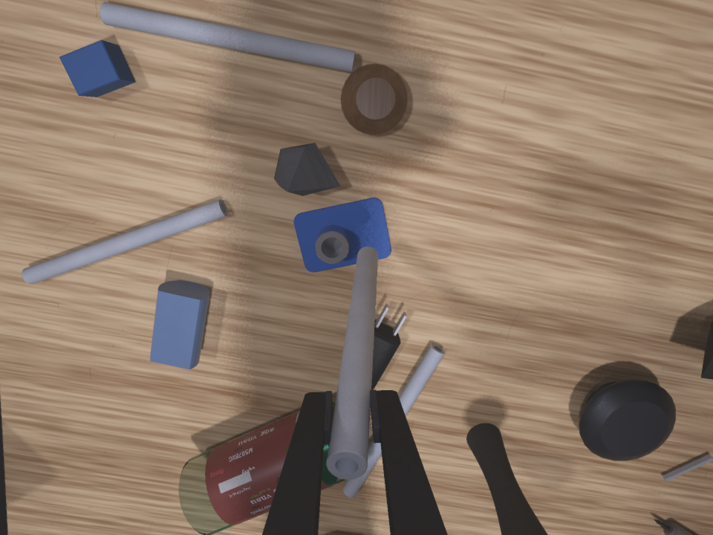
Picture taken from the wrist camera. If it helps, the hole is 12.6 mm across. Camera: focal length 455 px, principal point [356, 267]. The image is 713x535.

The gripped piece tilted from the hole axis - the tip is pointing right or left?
right
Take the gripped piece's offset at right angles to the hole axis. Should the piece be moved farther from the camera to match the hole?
Yes
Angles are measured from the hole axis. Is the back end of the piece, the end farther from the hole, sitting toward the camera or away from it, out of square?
Away from it
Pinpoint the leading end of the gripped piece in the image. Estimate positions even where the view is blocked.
[367, 255]
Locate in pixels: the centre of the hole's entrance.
[331, 247]
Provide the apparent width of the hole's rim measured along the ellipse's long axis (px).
21 px
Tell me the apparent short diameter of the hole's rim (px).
20 px
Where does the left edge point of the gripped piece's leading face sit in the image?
[357, 255]
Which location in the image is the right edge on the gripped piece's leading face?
[378, 256]
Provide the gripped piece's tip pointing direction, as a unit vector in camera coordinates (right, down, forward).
[0.06, -0.43, 0.90]
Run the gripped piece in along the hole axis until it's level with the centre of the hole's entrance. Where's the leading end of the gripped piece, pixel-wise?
[366, 241]
